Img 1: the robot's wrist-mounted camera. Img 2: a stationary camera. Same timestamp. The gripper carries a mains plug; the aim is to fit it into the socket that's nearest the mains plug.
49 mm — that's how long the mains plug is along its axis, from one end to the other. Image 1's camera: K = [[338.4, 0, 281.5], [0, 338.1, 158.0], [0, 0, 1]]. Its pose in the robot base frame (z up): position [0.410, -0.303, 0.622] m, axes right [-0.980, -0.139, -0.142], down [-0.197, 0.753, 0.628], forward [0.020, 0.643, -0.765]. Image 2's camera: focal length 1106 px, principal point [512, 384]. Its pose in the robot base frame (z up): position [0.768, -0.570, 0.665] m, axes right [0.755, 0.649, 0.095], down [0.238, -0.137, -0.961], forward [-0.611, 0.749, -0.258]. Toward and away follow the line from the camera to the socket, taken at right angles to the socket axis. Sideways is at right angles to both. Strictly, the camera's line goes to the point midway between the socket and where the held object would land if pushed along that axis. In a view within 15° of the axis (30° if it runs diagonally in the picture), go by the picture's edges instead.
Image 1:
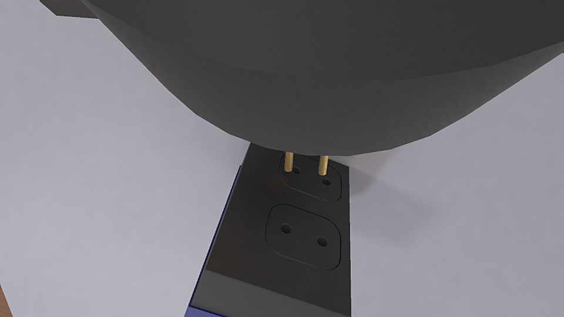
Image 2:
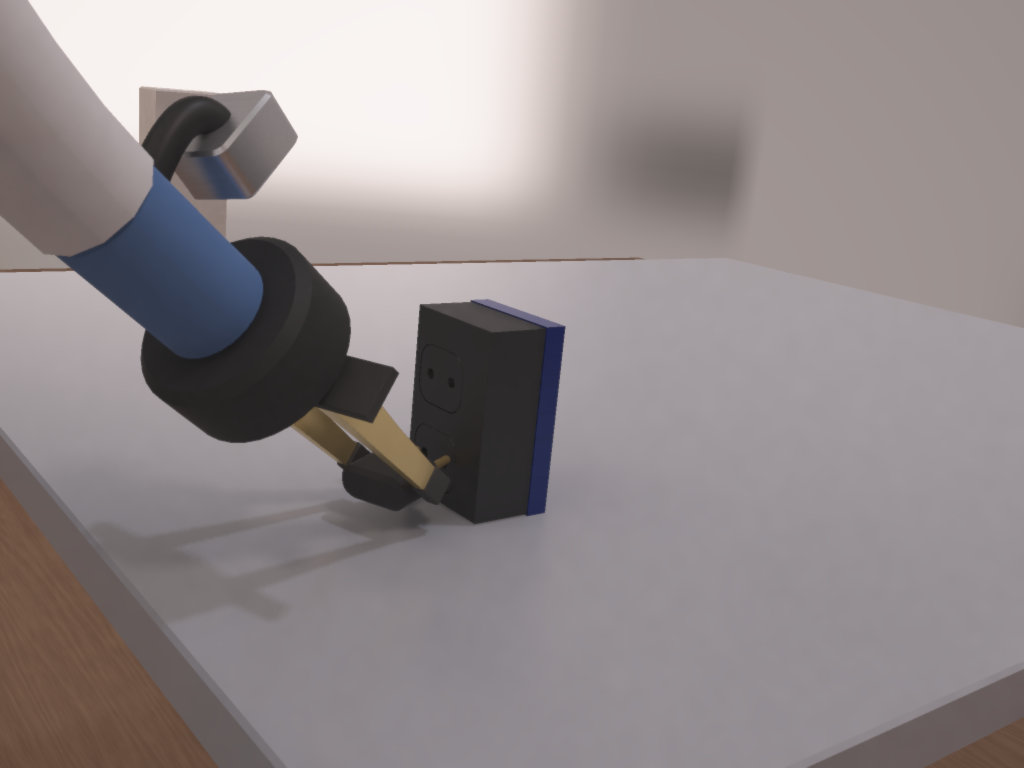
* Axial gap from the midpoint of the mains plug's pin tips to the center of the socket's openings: 4.8 mm
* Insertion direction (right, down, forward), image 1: [-0.34, 0.69, 0.63]
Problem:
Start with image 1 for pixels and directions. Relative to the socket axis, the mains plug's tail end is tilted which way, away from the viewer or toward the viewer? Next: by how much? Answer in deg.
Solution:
3.1° away
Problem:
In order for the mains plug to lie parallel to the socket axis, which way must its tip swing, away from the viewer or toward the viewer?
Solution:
Away
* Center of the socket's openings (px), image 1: [311, 175]
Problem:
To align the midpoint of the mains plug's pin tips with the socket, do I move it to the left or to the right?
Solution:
Right
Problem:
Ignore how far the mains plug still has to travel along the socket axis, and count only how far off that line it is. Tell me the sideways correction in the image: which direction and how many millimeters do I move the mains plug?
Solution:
Right, 4.2 mm
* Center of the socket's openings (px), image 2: [434, 458]
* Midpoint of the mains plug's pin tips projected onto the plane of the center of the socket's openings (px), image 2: [440, 453]
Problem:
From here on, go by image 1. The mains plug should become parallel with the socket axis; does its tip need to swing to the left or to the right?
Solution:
Left
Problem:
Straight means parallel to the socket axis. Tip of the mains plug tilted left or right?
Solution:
Right
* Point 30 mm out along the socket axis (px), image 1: [334, 138]
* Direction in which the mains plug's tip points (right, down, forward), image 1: [-0.05, 0.85, 0.52]
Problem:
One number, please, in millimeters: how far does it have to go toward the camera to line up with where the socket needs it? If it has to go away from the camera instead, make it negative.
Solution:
-5.7 mm
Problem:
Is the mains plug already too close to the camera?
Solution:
Yes
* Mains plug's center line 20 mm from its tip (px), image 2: [407, 468]
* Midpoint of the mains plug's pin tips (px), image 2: [432, 454]
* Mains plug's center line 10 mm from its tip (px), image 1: [306, 156]
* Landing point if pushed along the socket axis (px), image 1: [301, 177]
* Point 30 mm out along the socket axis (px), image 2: [384, 465]
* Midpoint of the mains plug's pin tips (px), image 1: [305, 172]
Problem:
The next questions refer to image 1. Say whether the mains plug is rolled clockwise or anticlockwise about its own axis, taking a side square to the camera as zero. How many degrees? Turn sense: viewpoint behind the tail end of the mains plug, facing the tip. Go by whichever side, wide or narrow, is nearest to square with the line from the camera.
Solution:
0.0°
